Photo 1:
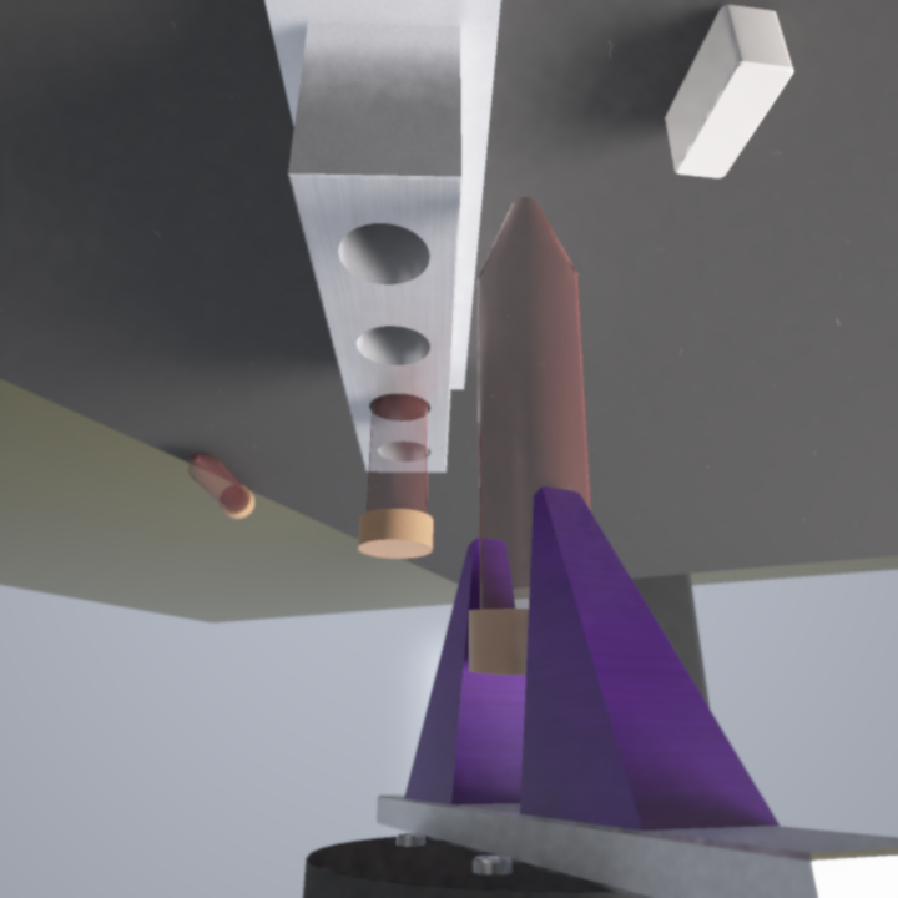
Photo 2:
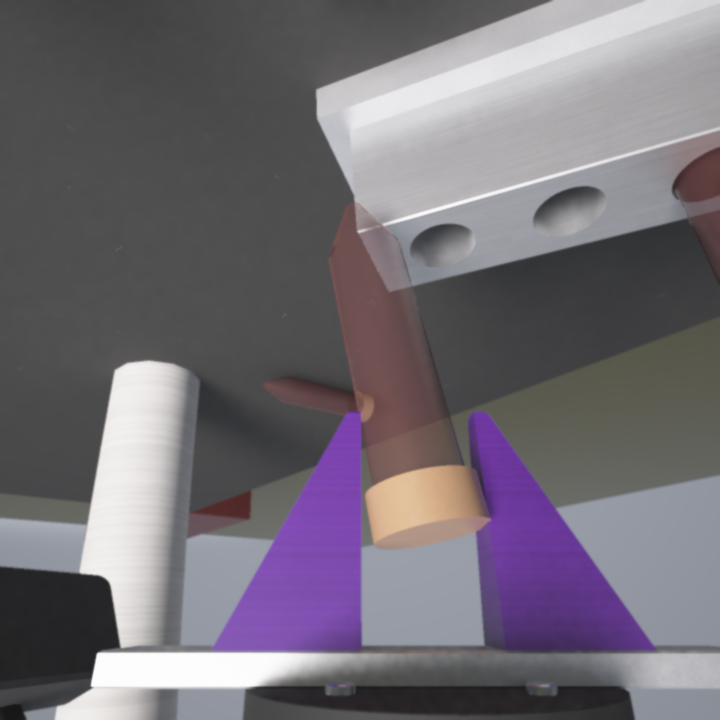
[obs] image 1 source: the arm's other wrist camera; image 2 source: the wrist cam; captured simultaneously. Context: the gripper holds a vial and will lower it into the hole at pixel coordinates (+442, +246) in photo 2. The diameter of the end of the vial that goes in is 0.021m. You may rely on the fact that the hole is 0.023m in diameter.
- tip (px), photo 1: [524, 204]
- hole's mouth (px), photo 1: [384, 256]
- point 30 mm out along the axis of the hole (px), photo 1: [379, 358]
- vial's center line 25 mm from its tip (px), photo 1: [527, 307]
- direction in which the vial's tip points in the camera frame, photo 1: [0.00, -0.96, 0.27]
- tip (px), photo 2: [354, 209]
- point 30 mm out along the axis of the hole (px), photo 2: [454, 319]
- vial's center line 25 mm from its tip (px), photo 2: [369, 272]
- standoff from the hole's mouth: 3.5 mm
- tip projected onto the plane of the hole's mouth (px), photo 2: [353, 200]
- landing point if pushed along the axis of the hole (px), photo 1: [523, 192]
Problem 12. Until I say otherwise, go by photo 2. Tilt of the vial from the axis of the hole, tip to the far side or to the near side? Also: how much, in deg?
far side, 1°
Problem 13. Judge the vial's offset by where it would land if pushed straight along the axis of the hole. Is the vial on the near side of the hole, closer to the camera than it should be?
Yes
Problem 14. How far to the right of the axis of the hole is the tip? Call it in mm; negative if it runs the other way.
-26.9
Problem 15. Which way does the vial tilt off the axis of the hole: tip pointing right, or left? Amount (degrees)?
left, 7°
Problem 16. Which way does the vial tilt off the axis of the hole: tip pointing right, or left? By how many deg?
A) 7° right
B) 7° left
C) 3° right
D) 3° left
B
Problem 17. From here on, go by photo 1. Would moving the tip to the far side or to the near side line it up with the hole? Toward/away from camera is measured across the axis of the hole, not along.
far side
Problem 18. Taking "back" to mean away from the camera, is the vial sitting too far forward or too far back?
too far forward
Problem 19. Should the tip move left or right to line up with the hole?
left
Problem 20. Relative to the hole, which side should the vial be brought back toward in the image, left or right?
Left
